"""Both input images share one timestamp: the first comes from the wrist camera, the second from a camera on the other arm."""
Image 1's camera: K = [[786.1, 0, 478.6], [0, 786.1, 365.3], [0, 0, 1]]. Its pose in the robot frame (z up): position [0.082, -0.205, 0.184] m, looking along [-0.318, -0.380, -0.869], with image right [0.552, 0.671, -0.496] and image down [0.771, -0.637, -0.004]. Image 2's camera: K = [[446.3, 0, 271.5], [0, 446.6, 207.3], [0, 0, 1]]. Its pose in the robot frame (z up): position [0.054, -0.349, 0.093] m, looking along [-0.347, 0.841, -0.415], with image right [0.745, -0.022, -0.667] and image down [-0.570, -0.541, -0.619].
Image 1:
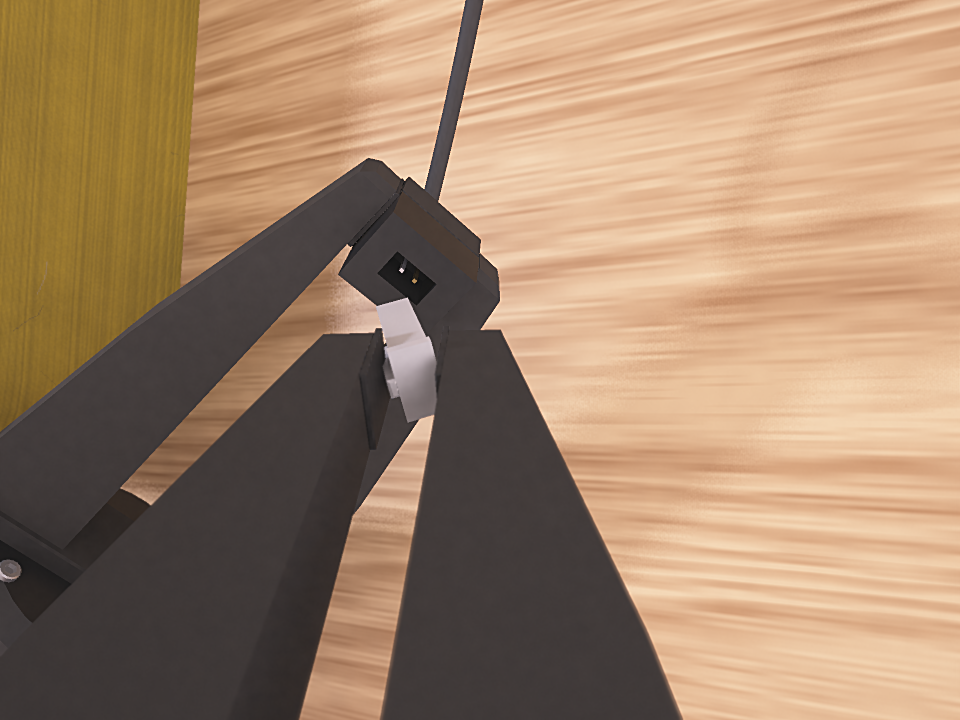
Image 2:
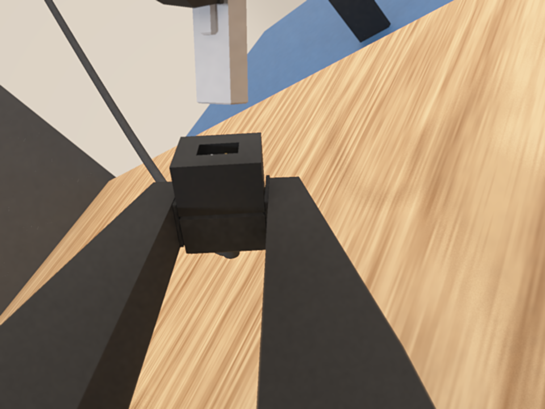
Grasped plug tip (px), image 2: x=222, y=103
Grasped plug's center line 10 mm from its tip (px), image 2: x=220, y=51
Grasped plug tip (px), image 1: x=398, y=326
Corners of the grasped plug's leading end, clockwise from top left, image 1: x=375, y=306, x=407, y=297, x=420, y=346, x=389, y=355

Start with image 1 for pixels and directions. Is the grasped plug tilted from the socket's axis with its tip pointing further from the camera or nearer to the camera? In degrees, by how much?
14° further

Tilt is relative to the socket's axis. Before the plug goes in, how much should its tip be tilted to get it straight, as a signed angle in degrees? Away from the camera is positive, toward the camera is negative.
-14°
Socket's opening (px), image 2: x=218, y=148

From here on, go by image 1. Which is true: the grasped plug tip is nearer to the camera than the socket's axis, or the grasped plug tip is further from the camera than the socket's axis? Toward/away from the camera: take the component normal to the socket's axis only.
Further

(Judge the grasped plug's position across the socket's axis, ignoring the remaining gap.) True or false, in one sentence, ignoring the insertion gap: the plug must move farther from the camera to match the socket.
False, it must not move farther from the camera.
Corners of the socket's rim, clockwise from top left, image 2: x=199, y=144, x=239, y=142, x=238, y=153, x=196, y=155
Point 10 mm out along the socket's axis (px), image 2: x=212, y=105

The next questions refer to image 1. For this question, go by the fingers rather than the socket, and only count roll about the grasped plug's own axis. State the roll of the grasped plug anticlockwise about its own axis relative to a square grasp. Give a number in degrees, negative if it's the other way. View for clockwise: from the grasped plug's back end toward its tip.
11
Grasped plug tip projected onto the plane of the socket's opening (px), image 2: x=228, y=154
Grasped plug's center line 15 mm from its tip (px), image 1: x=408, y=352
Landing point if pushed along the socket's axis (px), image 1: x=406, y=299
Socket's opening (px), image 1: x=407, y=278
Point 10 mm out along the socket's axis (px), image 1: x=400, y=301

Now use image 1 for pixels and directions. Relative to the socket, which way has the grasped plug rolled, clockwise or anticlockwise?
Clockwise

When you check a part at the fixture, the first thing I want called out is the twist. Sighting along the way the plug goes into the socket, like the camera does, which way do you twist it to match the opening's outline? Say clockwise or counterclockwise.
counterclockwise

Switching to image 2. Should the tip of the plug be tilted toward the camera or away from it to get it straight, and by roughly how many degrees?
Away from the camera, 16°

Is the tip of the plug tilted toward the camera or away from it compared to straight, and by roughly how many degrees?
Toward the camera, 16°
